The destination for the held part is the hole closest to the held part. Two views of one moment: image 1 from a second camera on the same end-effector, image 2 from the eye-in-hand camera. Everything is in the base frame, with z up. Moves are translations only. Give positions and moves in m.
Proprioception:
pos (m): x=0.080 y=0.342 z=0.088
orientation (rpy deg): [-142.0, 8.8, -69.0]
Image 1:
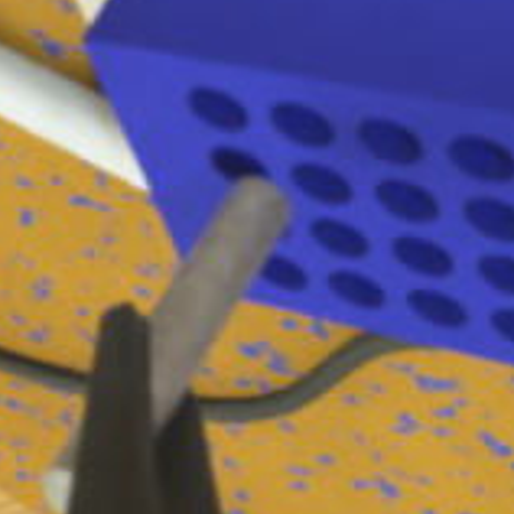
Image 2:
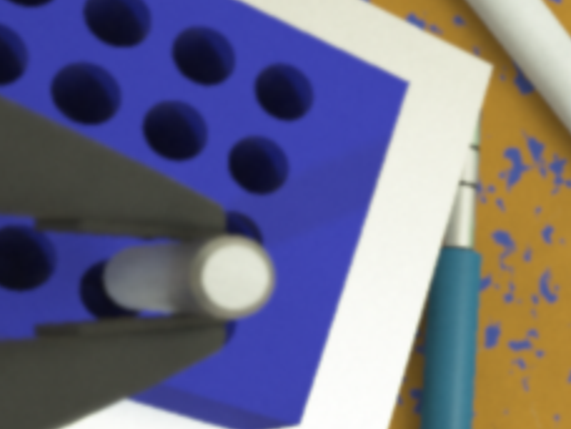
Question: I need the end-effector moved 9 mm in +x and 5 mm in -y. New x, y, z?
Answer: x=0.089 y=0.337 z=0.088
